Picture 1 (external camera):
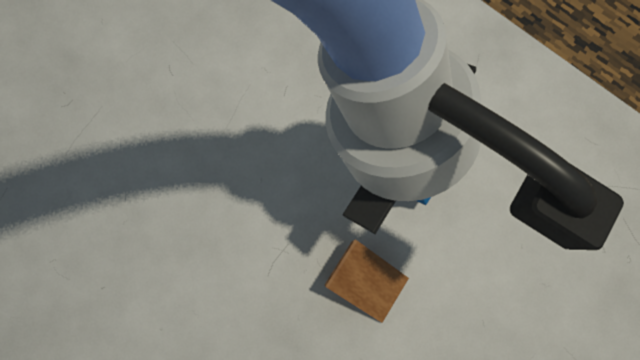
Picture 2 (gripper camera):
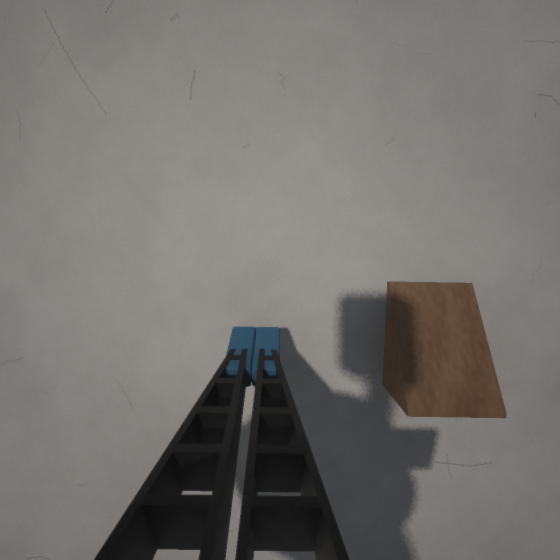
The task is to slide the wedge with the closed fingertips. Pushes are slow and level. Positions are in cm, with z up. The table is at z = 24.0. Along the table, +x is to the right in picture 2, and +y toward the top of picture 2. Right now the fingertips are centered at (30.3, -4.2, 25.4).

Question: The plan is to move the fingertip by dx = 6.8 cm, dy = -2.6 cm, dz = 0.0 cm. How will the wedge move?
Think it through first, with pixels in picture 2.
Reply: The push goes from (256, 334) to (405, 390).
In picture 2, it goes mostly right.
The center of mass is at (434, 355). Projected to the push's height, it's at (439, 358).
The push's line passes below the center of mass.
Pushing right, below the center of mass, turns it counterclockwise.
Answer: It slides, and turns counterclockwise by about 25° (seen from above).

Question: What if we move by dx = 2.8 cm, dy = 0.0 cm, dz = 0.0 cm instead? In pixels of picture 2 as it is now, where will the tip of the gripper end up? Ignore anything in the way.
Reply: (320, 334)

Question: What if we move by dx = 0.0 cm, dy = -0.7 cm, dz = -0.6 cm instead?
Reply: (257, 344)

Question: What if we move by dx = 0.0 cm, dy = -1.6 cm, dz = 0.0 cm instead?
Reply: (256, 368)

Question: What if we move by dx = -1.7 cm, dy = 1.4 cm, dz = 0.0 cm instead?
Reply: (217, 304)
